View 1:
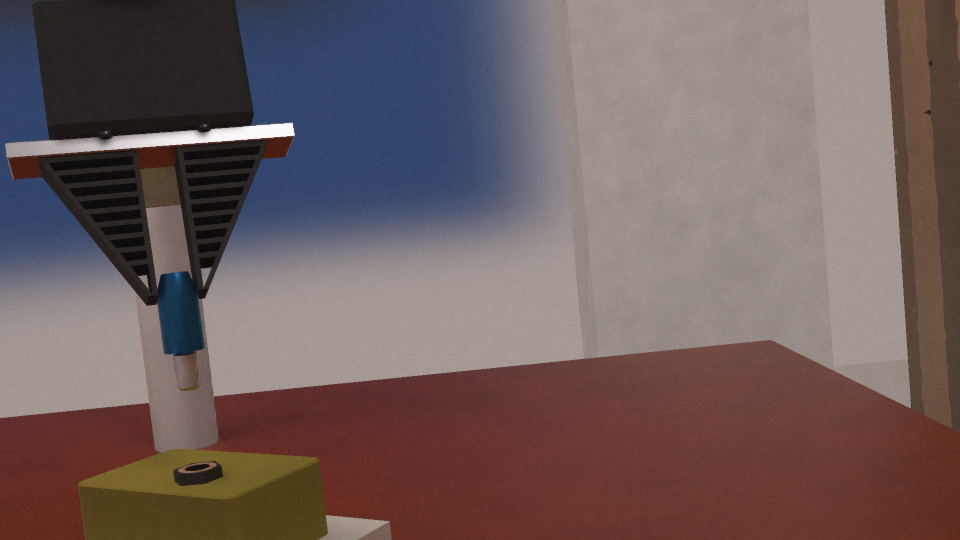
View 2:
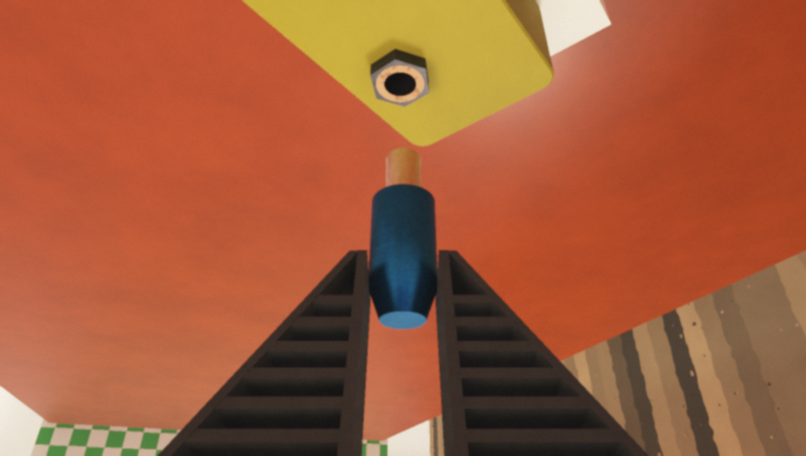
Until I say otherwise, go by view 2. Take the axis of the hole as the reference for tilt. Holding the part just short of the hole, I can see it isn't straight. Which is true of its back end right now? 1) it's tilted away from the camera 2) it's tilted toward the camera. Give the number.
2
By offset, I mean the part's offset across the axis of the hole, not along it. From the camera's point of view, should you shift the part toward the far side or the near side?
The far side
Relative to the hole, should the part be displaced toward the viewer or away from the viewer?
Away from the viewer
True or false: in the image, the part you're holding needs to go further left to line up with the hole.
True
